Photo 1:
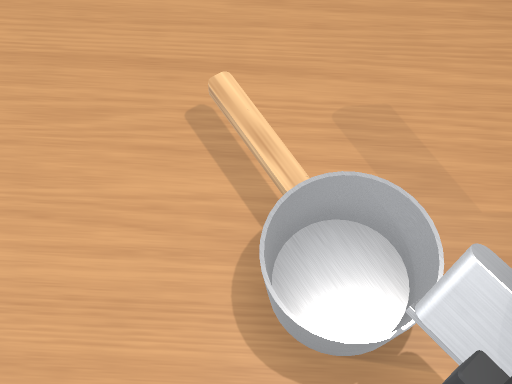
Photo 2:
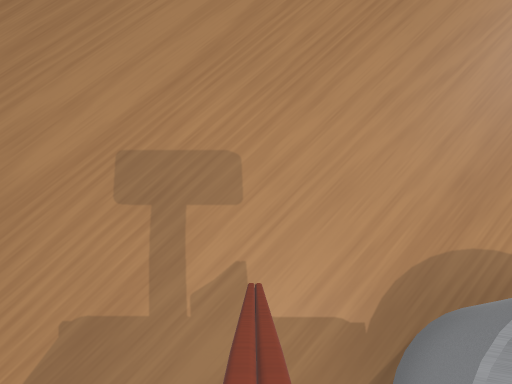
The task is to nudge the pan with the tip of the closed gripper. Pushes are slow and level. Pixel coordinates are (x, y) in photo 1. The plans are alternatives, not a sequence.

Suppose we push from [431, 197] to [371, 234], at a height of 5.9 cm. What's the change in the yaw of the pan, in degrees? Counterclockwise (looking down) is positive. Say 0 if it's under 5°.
0

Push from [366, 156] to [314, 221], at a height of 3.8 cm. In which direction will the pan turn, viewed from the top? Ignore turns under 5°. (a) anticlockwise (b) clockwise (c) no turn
a

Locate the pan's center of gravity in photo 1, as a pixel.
[338, 264]
